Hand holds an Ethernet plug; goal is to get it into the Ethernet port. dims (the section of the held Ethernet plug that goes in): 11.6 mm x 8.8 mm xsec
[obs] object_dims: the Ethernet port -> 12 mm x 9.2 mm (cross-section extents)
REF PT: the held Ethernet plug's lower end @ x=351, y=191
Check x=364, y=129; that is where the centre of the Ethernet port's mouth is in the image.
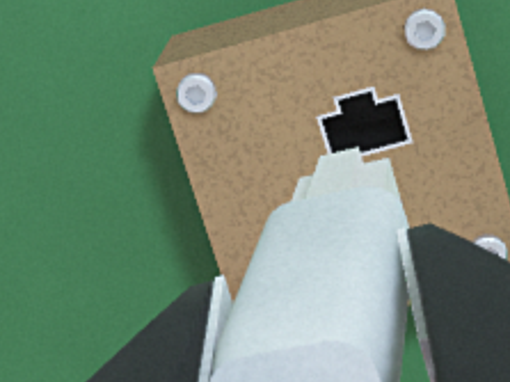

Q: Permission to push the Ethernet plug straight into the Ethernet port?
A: No. Swing the Ethernet plug's back end 5 degrees right, pivoting on its tip. Shift the Ethernet plug 2.1 mm right and 3.5 mm farther from the camera. Then guide it straight in.
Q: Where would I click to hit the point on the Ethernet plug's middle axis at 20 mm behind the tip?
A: x=334, y=257
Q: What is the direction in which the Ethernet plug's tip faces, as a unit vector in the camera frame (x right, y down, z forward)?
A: [0.14, -0.27, 0.95]
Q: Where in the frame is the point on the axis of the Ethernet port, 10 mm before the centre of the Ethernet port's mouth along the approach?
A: x=365, y=149
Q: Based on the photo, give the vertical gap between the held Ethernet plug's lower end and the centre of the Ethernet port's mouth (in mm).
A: 37.1
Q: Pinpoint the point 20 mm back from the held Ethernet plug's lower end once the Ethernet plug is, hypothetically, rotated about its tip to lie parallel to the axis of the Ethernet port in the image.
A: x=351, y=254
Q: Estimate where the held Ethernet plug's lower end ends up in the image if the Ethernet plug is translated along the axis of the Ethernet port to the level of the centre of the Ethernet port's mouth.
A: x=350, y=108
